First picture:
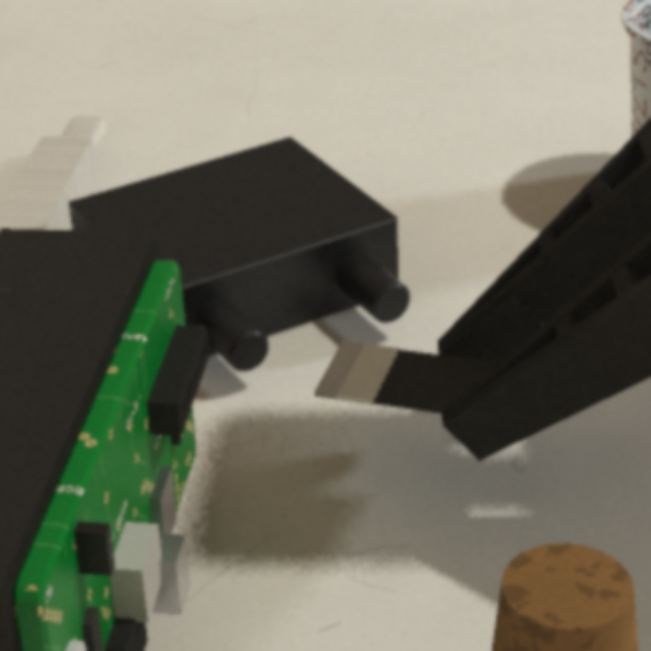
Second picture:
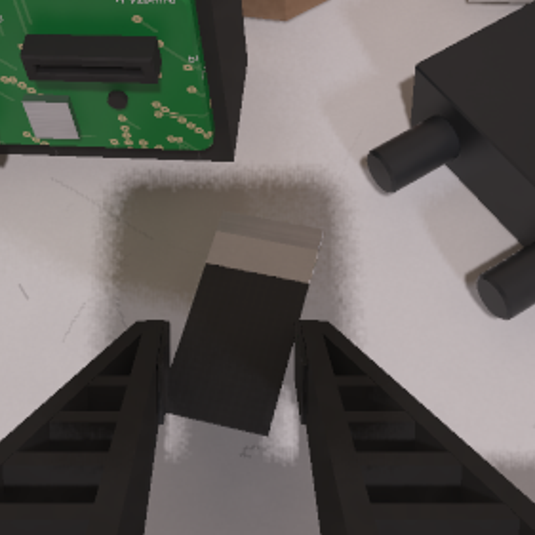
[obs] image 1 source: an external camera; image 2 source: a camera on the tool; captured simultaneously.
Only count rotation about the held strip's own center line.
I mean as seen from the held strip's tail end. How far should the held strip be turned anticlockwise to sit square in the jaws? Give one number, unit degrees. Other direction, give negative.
-4
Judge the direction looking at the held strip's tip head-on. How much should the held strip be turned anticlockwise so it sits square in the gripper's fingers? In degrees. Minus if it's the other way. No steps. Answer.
+4
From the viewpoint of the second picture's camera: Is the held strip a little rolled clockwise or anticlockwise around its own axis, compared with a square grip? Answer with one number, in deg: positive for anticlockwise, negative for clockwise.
+4
